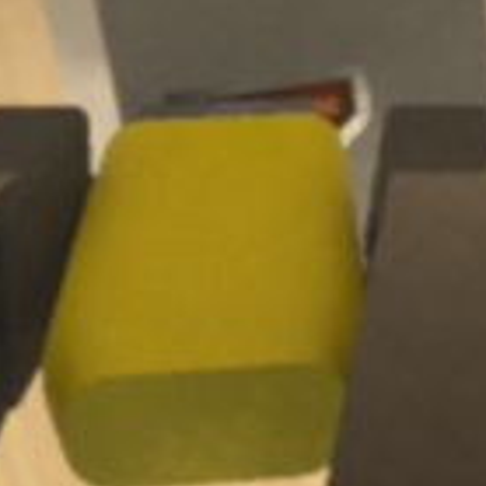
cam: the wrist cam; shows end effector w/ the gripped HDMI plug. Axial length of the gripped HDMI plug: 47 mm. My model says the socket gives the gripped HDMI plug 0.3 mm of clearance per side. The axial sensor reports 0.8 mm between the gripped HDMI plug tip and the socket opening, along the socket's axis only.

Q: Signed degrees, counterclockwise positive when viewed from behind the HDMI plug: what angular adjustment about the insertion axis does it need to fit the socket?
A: +8.1
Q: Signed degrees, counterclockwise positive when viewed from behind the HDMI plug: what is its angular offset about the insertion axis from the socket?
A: -8.1
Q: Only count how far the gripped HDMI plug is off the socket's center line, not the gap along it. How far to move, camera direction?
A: 1.3 mm toward the camera.
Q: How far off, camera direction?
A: 1.3 mm too far from the camera.
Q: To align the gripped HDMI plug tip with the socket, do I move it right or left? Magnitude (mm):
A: right, 3.2 mm
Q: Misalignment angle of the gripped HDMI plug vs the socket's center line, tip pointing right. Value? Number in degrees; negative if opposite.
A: -4.9
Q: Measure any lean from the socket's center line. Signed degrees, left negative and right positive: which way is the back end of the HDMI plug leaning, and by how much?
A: +4.9°
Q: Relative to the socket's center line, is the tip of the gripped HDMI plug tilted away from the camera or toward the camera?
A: away
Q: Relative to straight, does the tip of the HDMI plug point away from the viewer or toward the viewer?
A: away
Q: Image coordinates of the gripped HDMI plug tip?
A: [227, 126]
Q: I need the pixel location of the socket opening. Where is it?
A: [270, 119]
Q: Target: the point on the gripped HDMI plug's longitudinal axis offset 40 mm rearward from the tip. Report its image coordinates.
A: [212, 364]
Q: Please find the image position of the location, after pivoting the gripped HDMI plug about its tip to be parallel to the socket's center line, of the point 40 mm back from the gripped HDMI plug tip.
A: [144, 379]
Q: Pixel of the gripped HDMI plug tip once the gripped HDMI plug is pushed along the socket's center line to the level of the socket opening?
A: [228, 123]
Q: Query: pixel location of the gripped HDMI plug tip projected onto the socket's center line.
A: [269, 122]
